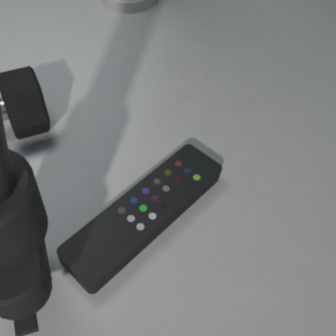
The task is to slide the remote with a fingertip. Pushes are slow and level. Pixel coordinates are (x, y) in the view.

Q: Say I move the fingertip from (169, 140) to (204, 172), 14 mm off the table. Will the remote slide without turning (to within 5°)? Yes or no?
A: No
